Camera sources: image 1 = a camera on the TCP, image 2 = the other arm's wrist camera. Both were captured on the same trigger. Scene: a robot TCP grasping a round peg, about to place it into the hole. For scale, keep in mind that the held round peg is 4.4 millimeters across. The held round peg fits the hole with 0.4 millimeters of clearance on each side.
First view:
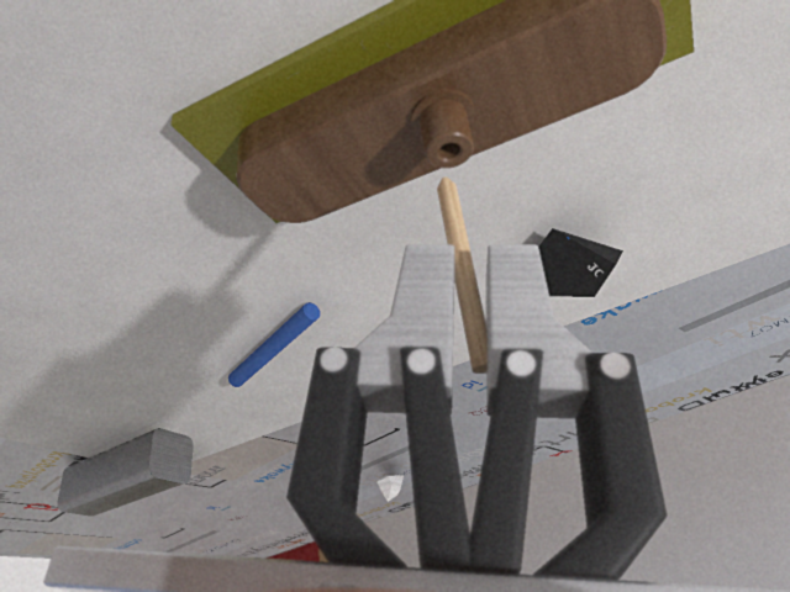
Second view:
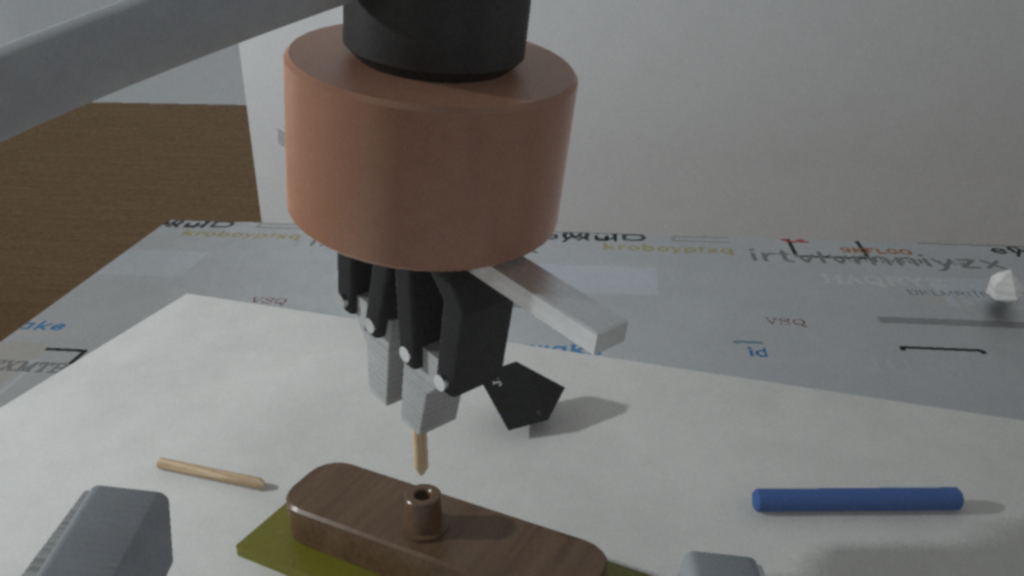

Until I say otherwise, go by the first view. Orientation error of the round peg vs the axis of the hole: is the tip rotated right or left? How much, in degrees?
left, 1°
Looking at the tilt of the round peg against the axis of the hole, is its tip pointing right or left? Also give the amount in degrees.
left, 1°
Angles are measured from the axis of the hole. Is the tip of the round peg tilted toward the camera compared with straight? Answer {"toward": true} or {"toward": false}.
{"toward": true}
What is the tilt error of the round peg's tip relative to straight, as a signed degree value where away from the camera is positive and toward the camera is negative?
-2°
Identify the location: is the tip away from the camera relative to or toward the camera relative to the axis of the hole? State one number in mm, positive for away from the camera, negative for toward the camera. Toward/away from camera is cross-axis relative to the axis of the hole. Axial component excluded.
-2
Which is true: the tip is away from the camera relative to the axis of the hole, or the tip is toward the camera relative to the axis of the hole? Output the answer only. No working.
toward
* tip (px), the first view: [444, 179]
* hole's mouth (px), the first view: [449, 152]
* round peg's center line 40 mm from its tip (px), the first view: [477, 337]
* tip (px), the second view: [421, 474]
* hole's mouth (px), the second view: [422, 494]
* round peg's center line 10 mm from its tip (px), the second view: [420, 445]
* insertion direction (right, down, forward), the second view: [0.01, 0.91, 0.41]
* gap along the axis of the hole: 10 mm
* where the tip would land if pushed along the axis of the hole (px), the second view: [423, 500]
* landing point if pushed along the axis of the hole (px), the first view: [439, 148]
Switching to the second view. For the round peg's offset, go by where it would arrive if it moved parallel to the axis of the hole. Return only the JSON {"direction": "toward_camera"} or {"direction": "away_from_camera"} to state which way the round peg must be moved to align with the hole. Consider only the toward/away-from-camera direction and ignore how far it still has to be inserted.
{"direction": "away_from_camera"}
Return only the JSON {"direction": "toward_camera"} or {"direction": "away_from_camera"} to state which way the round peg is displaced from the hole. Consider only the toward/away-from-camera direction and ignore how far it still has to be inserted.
{"direction": "toward_camera"}
